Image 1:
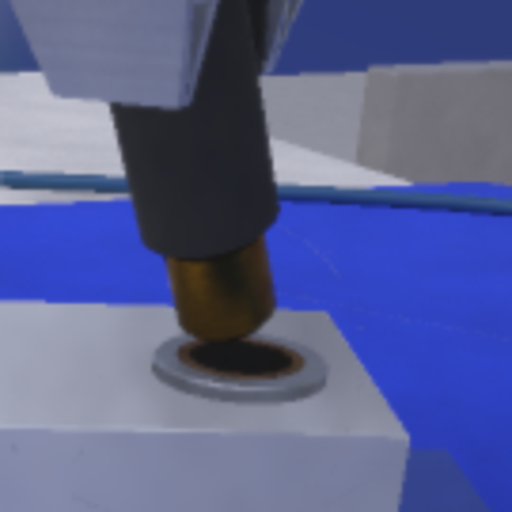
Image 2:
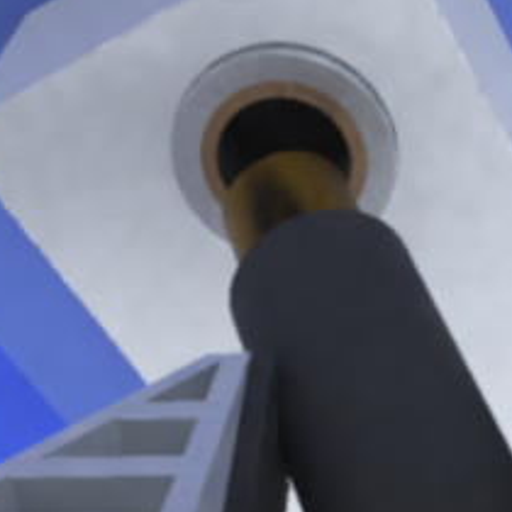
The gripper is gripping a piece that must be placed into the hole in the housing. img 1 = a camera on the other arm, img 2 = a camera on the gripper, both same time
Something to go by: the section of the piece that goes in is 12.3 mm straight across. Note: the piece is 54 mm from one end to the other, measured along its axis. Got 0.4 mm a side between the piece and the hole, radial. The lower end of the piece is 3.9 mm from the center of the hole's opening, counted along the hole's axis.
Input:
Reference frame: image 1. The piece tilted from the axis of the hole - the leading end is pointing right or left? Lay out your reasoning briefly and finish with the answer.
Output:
Leading end at [229, 324]
20 mm back along its center line: [199, 172]
If it were straight, that would be at [245, 155]
The difference has a component of 42.9 px left
At about 8.72 px/mm, that's 42.9 / 8.72 = 4.9 mm
Its tail end leans asin(4.9 / 20) = 14° that way, so its leading end points right
Answer: Right
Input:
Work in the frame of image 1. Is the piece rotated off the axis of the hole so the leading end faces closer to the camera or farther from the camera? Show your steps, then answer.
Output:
If it were straight, the piece would be seen about 73° from end-on
It's seen about 59° from end-on
Its tail end leans 73 - 59 = 14° closer to the camera, so its leading end points farther from the camera
Answer: Farther
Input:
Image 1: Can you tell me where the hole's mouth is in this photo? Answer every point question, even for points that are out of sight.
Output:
[240, 357]
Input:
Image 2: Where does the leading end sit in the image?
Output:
[282, 198]
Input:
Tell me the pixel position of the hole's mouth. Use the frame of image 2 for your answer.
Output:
[284, 161]
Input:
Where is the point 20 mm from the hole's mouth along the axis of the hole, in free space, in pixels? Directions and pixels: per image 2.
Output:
[263, 264]
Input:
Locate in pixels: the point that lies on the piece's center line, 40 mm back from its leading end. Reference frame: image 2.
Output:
[413, 497]
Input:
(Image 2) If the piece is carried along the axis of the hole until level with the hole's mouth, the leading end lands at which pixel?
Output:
[285, 179]
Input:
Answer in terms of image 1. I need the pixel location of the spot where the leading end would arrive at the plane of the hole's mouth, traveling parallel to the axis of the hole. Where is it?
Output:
[226, 354]
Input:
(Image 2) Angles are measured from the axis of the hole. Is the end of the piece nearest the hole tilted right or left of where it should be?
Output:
left
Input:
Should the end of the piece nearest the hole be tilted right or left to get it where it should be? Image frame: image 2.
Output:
right
